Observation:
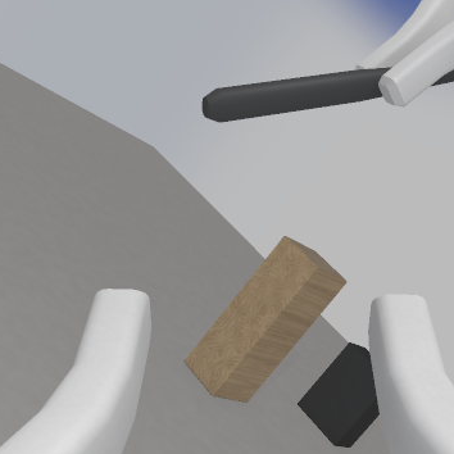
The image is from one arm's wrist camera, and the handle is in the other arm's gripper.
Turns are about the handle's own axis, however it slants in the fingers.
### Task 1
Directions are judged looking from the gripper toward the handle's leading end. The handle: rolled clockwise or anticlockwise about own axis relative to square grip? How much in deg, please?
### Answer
9° anticlockwise
